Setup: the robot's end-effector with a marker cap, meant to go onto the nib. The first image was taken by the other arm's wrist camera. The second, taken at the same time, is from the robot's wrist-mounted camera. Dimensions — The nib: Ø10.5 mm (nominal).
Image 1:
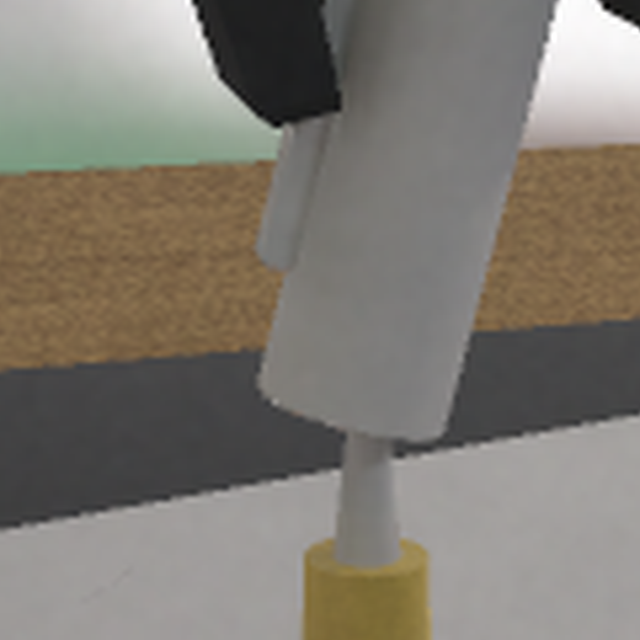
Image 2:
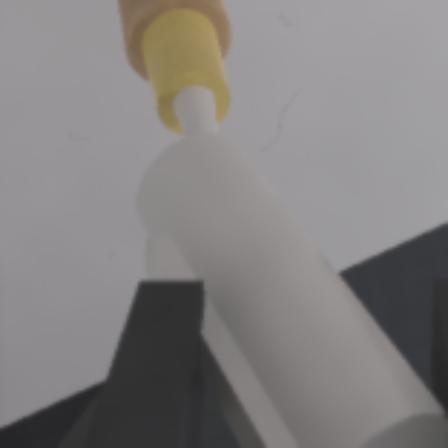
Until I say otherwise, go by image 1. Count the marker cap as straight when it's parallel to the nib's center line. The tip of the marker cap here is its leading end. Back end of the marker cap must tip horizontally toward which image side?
Left

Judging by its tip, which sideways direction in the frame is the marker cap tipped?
Left

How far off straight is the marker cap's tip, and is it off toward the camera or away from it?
4°, toward the camera

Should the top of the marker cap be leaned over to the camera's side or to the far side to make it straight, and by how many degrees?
To the camera's side, 4 degrees.

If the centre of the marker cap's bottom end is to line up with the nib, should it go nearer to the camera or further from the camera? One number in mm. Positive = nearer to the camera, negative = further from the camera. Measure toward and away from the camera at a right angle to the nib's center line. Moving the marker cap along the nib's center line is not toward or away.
-3.2

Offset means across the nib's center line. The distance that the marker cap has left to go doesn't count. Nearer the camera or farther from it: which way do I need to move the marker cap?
Farther from it.

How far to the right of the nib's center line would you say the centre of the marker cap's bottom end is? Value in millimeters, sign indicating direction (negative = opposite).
-1.3

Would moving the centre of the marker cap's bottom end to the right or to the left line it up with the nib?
right
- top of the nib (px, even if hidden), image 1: (368, 427)
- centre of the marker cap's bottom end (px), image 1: (350, 410)
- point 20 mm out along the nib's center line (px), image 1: (370, 163)
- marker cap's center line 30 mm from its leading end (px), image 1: (453, 10)
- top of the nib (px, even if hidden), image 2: (205, 151)
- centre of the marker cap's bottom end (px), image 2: (192, 185)
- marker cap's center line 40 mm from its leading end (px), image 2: (359, 434)
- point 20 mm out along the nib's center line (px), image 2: (233, 265)
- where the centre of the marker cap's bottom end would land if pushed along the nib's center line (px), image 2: (189, 173)
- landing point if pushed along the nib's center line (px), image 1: (350, 439)

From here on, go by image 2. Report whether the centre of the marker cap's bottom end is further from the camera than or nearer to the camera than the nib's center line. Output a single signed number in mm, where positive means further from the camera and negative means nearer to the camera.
2.4

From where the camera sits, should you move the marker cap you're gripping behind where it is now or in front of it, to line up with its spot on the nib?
In front
